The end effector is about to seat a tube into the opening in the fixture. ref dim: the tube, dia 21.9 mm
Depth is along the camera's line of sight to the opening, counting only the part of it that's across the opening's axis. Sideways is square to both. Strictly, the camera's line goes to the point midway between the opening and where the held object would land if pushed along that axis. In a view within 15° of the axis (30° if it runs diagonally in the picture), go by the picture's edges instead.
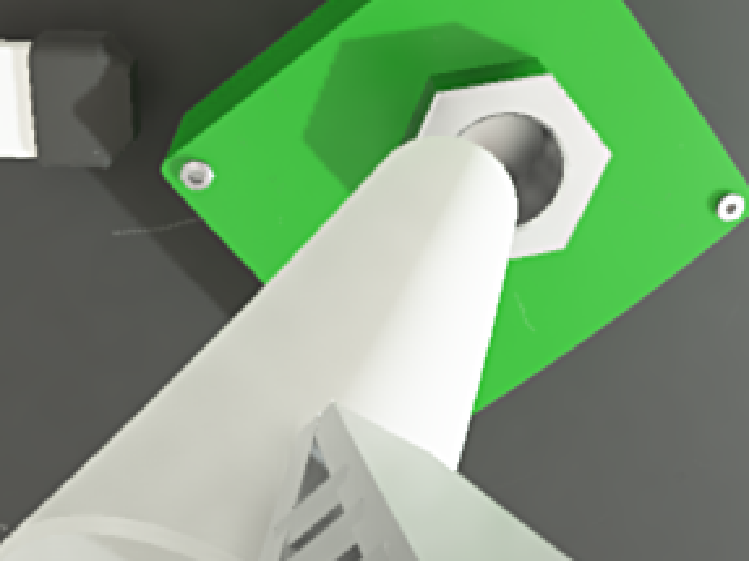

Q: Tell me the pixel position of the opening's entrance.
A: (504, 176)
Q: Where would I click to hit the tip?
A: (440, 208)
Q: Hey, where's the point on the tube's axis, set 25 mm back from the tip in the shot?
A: (412, 262)
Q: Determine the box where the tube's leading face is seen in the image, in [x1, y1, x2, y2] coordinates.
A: [367, 135, 515, 277]
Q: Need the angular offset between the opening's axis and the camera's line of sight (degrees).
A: 26°
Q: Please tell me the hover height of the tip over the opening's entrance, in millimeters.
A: 25.8 mm
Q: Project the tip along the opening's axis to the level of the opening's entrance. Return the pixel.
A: (422, 144)
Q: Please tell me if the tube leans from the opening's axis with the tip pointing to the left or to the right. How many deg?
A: right, 10°
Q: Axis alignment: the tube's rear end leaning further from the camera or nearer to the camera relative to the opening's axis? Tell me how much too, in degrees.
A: nearer, 15°
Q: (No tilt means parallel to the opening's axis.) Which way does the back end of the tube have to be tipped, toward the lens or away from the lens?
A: Away from the lens
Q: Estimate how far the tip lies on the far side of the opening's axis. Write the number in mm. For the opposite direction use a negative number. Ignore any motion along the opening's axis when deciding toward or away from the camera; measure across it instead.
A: -11.5
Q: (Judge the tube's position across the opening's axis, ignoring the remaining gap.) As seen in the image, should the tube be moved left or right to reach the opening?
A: Right
